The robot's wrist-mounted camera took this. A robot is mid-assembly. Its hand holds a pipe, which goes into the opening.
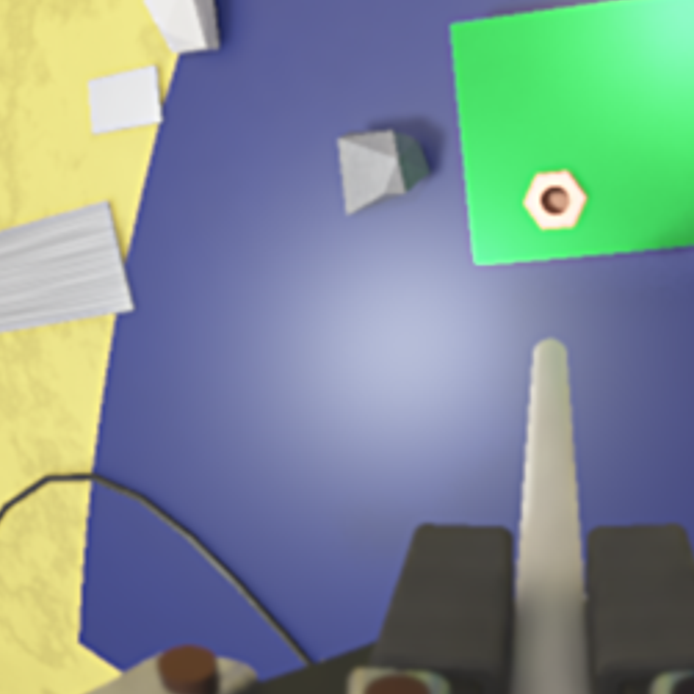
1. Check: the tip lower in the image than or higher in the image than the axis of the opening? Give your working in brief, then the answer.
Tip at [550, 354], opening at [554, 200]
Gap along the axis ≈ 34.8 mm
Pushed straight in, it lands at [572, 316]
Its miss has a component of 116.2 px toward the bottom of the picture
Scale that way ≈ 3.85 px/mm
Offset = 116.2 / 3.85 = 30.2 mm
So: lower

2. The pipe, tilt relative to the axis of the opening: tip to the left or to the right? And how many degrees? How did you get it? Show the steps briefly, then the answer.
Tip at [550, 354]
50 mm back along its center line: [550, 445]
If it were straight, that would be at [497, 442]
The difference has a component of 52.3 px to the right
At about 6.38 px/mm, that's 52.3 / 6.38 = 8.2 mm
Its tail end leans asin(8.2 / 50) = 9° that way, so its tip points to the left
So: left, 9 deg

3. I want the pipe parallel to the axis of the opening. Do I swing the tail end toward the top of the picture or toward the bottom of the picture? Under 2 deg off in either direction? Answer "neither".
neither

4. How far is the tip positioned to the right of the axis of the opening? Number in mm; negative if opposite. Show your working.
Tip at [550, 354], opening at [554, 200]
Gap along the axis ≈ 34.8 mm
Pushed straight in, it lands at [572, 316]
Its miss has a component of 17.9 px to the right
Scale that way ≈ 3.89 px/mm
Offset = 17.9 / 3.89 = 4.6 mm
So: 4.6
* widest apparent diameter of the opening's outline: 32 px
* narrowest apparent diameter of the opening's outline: 31 px
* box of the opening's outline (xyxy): [539, 184, 570, 216]
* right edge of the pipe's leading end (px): [566, 354]
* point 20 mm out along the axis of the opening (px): [540, 208]
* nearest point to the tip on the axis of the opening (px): [528, 215]
